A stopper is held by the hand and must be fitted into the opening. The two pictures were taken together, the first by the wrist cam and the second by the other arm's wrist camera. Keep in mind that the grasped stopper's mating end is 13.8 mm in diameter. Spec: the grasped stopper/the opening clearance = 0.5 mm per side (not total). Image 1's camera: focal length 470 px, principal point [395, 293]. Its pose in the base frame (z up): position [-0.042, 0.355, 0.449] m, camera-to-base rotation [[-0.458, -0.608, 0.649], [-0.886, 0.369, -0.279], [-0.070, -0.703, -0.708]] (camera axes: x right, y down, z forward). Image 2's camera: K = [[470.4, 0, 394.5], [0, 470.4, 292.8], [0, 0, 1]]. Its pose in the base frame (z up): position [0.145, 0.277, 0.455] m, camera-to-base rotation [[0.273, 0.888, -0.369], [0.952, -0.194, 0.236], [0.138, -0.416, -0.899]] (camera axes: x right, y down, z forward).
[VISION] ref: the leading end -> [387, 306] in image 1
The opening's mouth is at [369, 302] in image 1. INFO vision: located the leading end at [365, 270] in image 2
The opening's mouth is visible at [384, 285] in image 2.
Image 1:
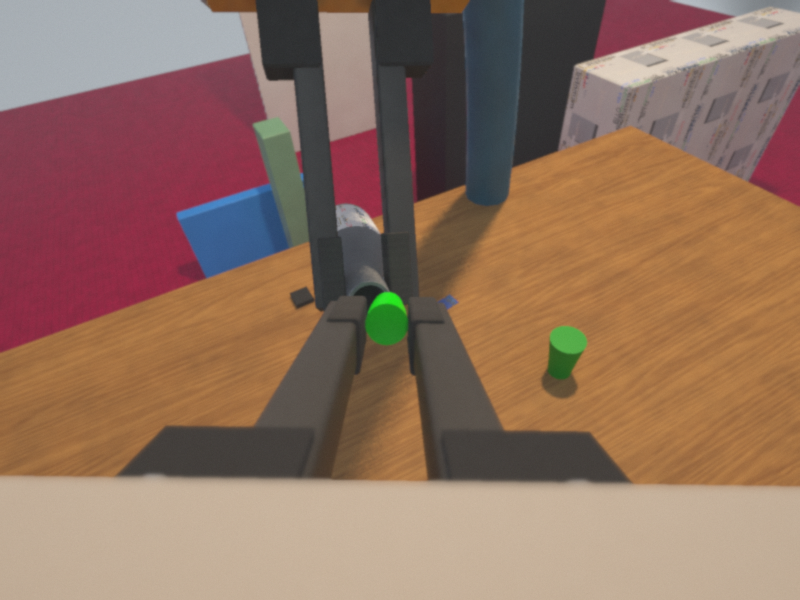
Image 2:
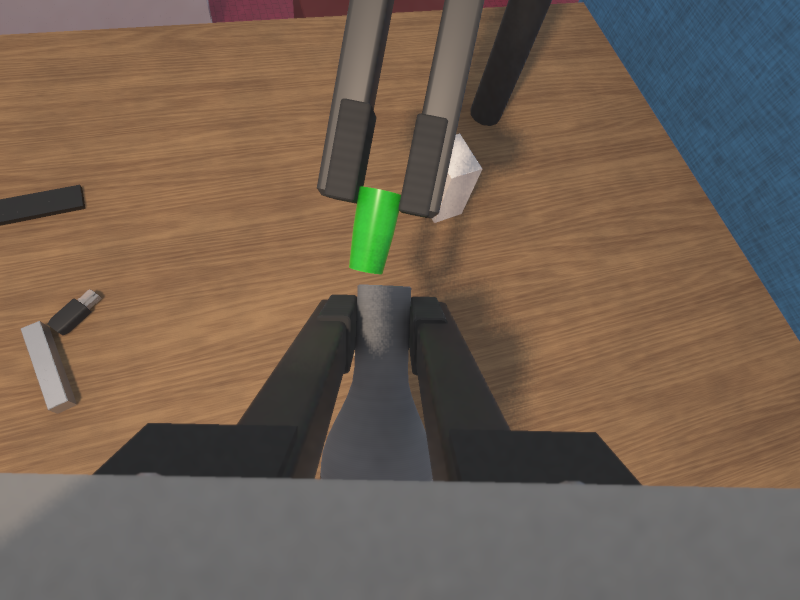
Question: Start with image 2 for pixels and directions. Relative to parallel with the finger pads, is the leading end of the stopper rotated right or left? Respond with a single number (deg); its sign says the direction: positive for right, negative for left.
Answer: 0.0
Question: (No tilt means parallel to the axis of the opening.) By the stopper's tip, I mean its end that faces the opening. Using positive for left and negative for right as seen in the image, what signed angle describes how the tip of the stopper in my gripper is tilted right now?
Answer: 8.8°
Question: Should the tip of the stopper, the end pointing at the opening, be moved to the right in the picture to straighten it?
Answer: Yes
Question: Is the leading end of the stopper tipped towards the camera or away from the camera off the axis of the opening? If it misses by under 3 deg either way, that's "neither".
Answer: away
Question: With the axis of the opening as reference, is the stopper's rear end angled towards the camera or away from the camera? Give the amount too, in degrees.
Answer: 8.4 deg towards
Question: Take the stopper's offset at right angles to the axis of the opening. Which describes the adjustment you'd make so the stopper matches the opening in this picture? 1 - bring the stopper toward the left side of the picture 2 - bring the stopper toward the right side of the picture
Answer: 2
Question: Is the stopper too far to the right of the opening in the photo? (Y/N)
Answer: N
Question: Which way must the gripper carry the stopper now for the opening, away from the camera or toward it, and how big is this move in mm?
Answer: Toward the camera, 0.8 mm.
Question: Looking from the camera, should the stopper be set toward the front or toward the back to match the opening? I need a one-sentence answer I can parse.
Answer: It should be set toward the front.
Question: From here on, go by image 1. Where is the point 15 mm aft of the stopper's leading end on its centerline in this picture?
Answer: [387, 316]
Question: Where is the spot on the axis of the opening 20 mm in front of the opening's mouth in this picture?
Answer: [376, 321]
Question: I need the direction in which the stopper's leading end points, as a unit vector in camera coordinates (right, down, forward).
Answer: [0.00, -0.20, 0.98]
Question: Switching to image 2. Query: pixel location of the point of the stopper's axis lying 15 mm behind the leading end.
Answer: [374, 226]
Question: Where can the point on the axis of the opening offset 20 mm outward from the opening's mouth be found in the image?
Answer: [387, 226]
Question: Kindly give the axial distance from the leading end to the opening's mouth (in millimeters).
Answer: 4.9
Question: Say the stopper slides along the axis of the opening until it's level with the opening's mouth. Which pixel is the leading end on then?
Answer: [365, 284]
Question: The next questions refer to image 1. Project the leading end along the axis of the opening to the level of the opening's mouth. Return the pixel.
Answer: [386, 302]
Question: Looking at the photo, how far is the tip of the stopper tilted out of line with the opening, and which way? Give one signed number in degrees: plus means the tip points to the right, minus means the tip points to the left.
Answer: 6.3°
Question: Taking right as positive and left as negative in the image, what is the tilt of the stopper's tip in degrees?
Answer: 6.3°
